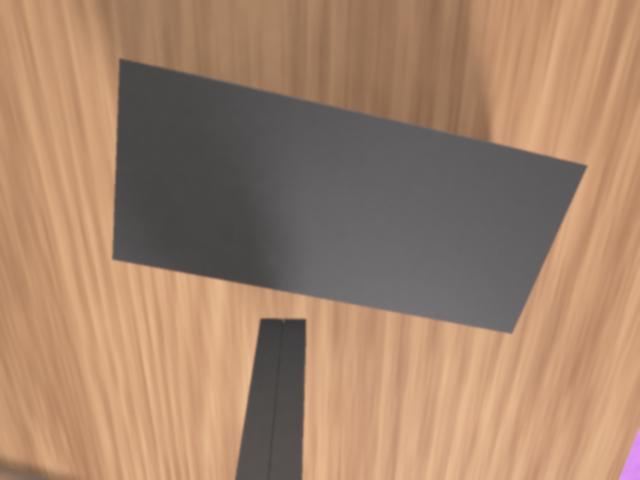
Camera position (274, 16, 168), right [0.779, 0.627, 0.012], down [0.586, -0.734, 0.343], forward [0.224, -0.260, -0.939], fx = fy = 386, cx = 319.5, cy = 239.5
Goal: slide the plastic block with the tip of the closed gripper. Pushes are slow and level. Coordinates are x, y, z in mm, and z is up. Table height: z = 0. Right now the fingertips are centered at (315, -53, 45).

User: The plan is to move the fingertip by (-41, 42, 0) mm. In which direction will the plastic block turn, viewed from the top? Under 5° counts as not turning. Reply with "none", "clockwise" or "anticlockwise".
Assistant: clockwise

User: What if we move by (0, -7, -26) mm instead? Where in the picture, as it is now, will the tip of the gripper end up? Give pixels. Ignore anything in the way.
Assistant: (278, 307)

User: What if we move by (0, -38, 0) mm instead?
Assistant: (226, 394)

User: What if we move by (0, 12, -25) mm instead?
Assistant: (305, 277)
